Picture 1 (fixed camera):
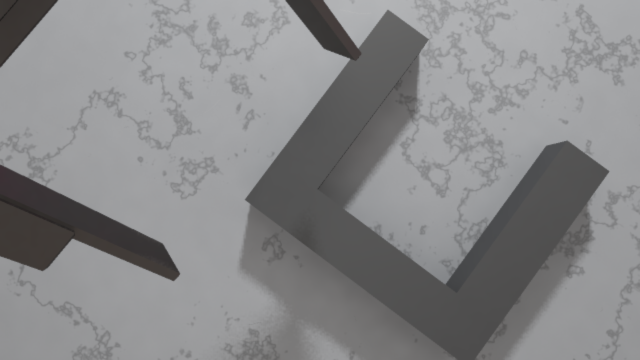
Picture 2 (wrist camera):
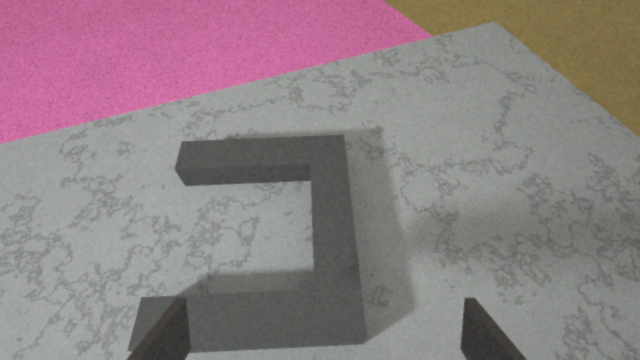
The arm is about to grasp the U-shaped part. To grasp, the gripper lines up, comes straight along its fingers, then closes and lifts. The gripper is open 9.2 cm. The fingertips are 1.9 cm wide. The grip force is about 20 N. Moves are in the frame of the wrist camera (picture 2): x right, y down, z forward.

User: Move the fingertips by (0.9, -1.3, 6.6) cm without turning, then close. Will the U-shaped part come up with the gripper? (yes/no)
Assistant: yes

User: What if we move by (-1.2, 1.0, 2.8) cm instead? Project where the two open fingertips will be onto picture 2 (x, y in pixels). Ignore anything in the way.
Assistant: (187, 317) and (402, 316)

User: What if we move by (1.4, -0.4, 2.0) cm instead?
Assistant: (244, 289) and (473, 289)
